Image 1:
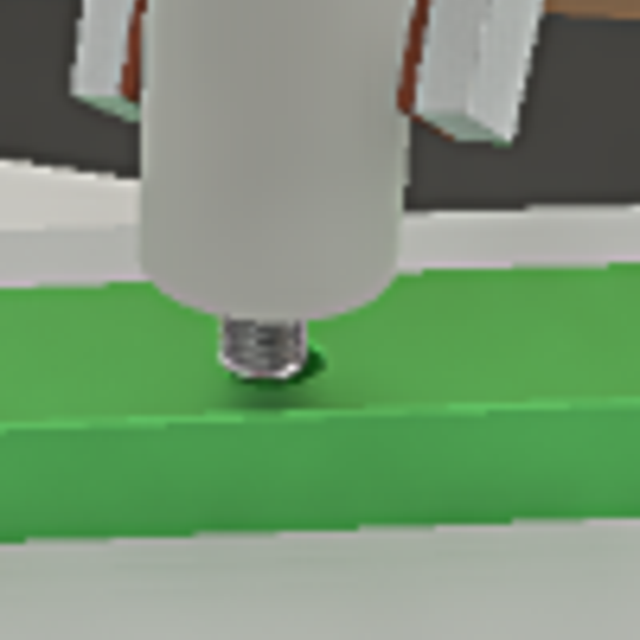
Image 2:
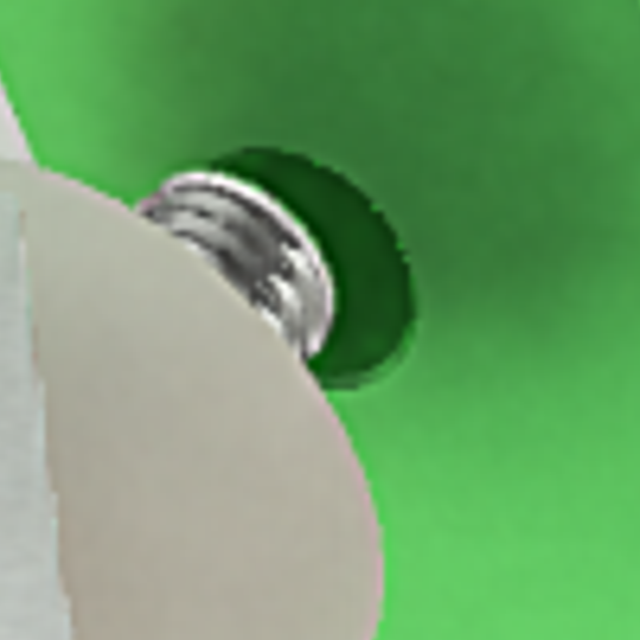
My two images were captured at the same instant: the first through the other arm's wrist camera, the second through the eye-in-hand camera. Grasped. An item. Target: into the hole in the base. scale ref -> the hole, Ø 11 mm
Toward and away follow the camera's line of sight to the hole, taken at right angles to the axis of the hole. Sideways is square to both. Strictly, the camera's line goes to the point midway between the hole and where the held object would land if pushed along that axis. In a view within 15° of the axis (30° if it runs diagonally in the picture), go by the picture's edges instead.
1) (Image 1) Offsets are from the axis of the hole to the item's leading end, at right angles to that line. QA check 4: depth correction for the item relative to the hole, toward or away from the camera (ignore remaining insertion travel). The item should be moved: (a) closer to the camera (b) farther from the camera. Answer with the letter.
b
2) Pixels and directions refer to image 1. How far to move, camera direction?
1.4 mm away from the camera.
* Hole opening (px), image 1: (275, 361)
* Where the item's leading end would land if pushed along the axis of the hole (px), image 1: (262, 368)
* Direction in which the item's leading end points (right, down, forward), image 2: [0.57, -0.44, 0.69]
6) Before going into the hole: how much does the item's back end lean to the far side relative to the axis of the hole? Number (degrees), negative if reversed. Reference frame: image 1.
-5
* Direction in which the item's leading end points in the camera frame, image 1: [-0.14, 0.82, 0.55]
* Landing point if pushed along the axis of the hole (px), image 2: (257, 245)
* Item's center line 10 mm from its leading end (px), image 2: (123, 394)
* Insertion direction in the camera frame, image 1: [-0.02, 0.86, 0.51]
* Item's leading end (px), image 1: (262, 357)
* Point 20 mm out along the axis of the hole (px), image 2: (58, 502)
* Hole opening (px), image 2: (297, 269)
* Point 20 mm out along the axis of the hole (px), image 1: (265, 201)
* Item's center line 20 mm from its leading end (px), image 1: (270, 203)
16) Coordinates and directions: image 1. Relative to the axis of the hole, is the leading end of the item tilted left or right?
Left
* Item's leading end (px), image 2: (242, 259)
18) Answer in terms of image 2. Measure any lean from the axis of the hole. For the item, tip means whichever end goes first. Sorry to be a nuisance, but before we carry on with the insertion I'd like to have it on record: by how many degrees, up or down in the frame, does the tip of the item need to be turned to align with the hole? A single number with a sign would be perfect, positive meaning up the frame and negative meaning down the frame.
-4°
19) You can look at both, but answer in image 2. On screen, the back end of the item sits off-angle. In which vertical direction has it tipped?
Down
